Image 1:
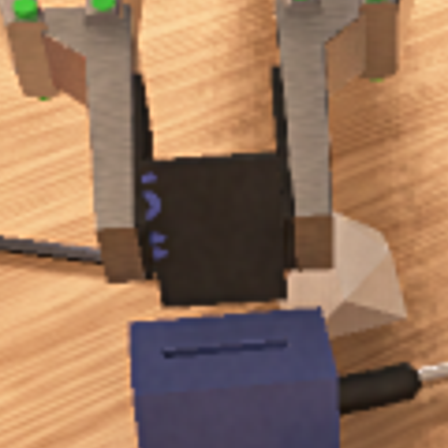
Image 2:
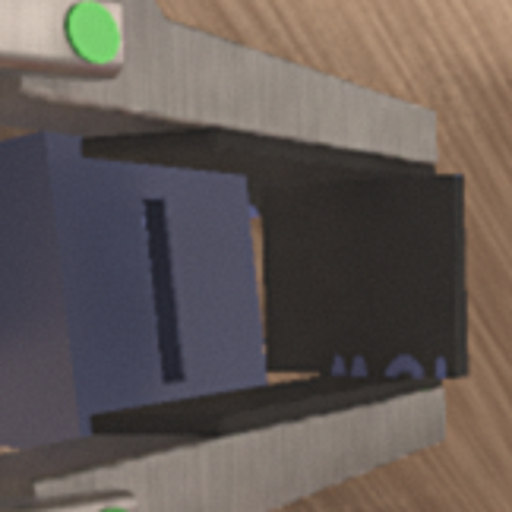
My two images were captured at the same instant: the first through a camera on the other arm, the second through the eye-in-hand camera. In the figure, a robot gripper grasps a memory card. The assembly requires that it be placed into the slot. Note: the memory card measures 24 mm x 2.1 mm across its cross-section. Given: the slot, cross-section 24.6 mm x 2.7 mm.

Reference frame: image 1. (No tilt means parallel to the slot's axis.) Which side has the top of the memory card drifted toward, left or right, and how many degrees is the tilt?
Left, 2°
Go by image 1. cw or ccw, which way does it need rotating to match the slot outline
ccw
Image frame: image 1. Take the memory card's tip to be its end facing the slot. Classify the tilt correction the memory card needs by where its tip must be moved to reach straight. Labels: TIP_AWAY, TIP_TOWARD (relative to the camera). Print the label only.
TIP_TOWARD
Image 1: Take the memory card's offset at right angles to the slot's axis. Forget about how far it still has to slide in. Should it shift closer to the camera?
No
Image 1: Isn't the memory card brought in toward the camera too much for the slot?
Yes
